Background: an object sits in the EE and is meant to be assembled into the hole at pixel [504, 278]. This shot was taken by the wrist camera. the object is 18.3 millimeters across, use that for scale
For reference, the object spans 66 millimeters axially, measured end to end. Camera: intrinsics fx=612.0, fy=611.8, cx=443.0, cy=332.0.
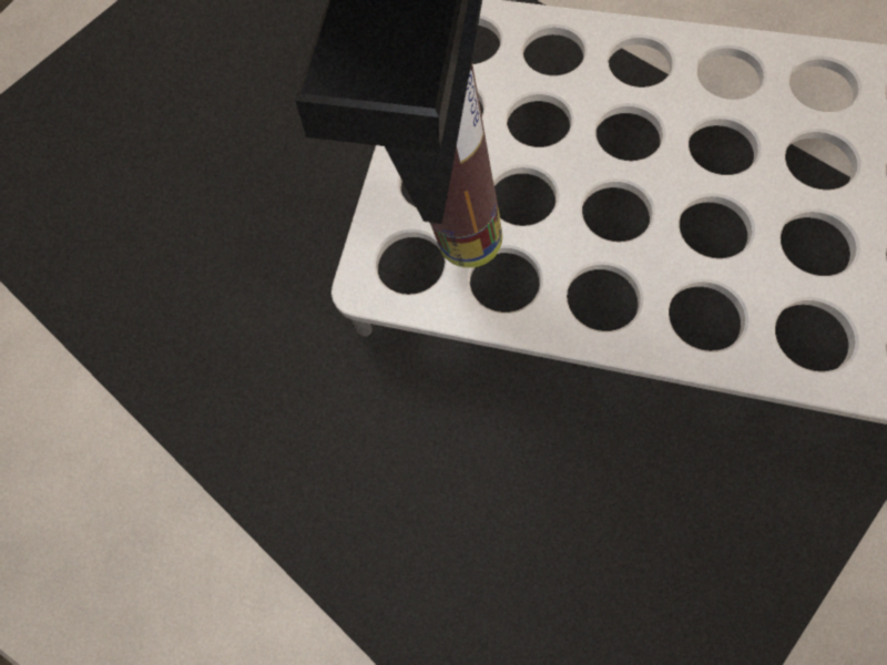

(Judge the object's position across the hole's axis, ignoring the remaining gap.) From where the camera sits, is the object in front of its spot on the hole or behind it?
behind
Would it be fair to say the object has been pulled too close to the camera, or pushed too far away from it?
pushed
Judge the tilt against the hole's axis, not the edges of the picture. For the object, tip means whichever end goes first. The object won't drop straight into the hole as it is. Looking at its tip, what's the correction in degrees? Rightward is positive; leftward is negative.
-6°
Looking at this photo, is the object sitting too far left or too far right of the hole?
It's sitting too far left.
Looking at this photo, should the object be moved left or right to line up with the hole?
It should be moved right.
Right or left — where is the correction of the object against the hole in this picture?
Right
